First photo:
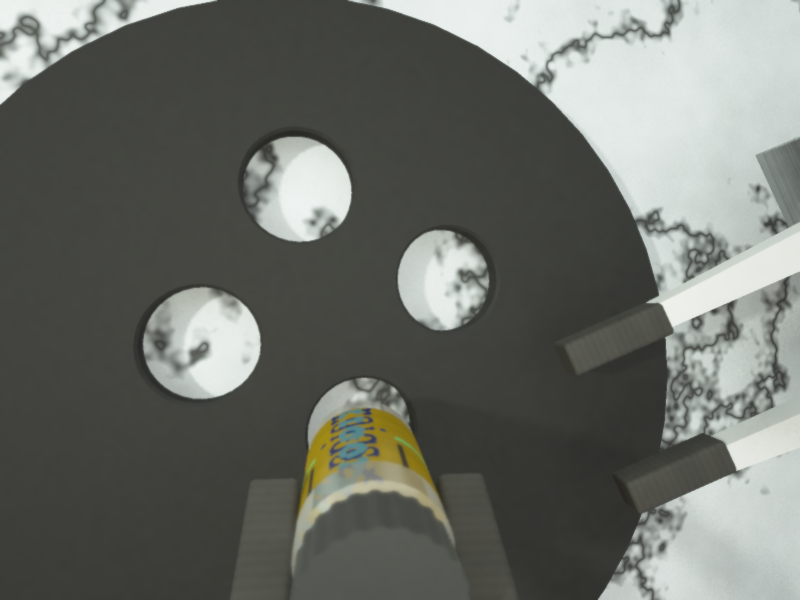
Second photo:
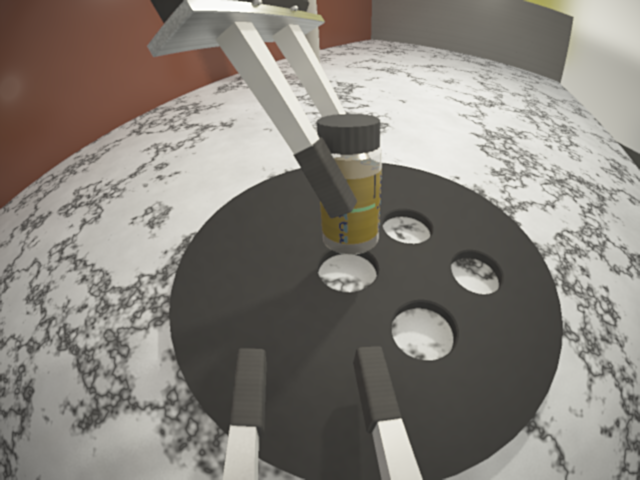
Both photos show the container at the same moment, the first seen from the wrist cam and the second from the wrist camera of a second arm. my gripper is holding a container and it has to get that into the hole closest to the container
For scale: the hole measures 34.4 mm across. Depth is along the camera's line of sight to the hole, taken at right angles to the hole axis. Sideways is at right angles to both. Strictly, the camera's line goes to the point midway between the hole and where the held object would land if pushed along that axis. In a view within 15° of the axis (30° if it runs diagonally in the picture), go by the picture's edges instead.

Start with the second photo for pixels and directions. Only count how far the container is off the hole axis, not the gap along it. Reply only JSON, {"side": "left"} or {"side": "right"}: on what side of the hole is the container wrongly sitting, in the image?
{"side": "right"}

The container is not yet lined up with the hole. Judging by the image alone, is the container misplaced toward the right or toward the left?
Toward the right

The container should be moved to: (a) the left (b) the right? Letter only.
a

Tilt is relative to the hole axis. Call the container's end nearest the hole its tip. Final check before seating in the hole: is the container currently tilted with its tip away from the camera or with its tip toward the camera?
It is tilted with its tip 7.8° toward the camera.

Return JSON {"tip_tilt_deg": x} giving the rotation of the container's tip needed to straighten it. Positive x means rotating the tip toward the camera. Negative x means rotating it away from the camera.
{"tip_tilt_deg": -7.8}

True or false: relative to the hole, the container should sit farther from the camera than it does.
False

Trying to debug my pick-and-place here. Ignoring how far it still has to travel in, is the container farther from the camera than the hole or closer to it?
Farther

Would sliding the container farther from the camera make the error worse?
Yes

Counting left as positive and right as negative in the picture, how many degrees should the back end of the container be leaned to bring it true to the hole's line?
-2.9°

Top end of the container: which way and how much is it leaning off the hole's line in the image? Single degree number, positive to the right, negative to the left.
-2.9°

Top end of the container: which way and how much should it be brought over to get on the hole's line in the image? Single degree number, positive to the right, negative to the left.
2.9°
